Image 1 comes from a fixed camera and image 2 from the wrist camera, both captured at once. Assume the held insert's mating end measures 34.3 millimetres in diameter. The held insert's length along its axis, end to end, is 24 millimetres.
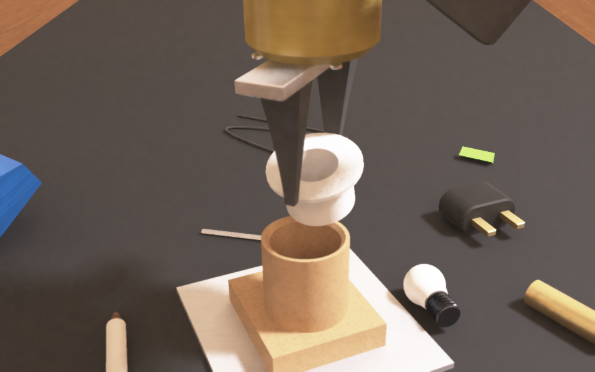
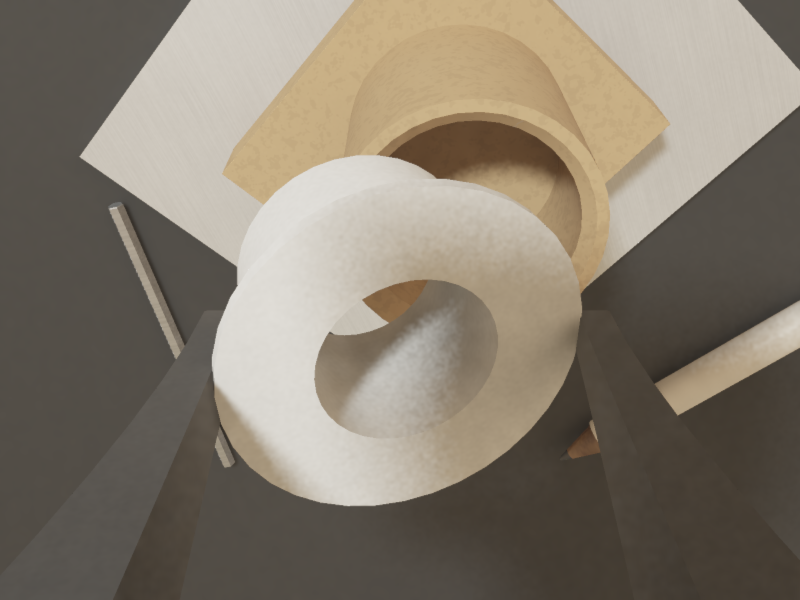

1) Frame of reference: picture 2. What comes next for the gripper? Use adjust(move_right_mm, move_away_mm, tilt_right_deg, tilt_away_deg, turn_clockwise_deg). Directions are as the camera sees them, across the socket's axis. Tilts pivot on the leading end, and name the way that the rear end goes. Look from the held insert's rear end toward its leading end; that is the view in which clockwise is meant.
adjust(17.3, 0.8, -18, 0, 0)
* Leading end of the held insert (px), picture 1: [320, 200]
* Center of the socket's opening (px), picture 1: [305, 236]
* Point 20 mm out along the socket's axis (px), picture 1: [304, 200]
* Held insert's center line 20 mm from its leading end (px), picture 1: [315, 171]
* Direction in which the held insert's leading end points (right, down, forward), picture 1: [0.15, 0.71, 0.69]
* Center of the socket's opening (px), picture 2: [471, 232]
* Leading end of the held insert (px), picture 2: [357, 267]
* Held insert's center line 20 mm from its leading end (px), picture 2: [398, 344]
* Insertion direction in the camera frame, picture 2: [0.00, -0.54, 0.84]
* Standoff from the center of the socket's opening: 11.4 mm
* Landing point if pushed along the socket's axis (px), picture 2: [360, 230]
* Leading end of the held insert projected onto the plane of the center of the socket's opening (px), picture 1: [320, 220]
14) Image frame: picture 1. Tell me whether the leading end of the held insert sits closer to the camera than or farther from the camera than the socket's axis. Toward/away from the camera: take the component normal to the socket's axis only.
Farther
